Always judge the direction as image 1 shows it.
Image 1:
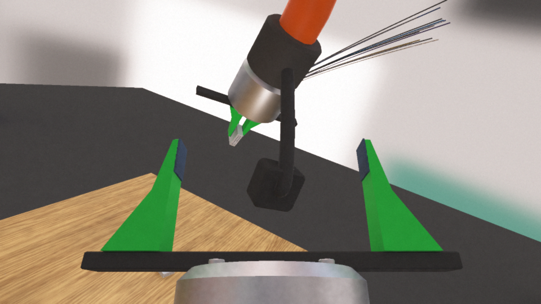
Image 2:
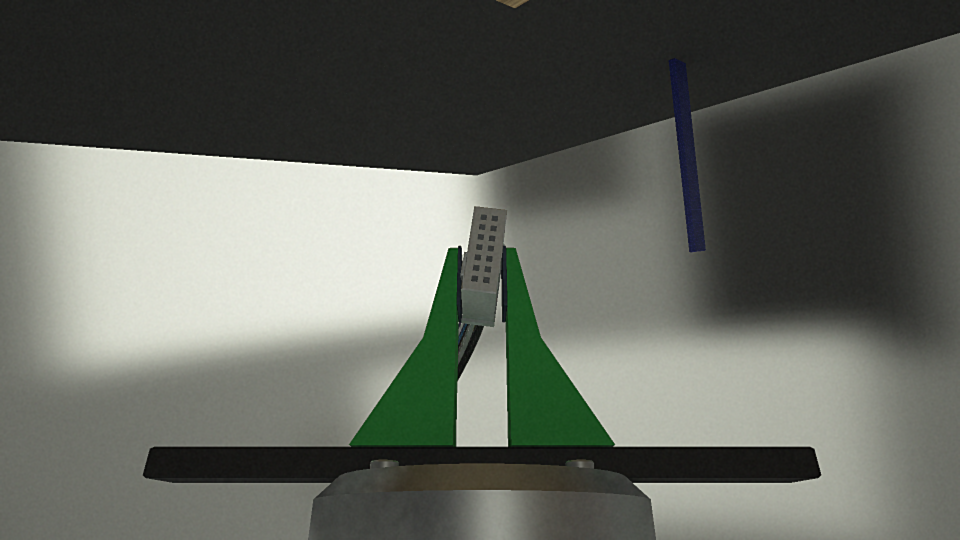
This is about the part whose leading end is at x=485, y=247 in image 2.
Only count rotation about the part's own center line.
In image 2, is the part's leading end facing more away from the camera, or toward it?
toward
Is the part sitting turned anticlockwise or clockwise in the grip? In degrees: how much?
7 deg clockwise
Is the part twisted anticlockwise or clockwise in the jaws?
clockwise
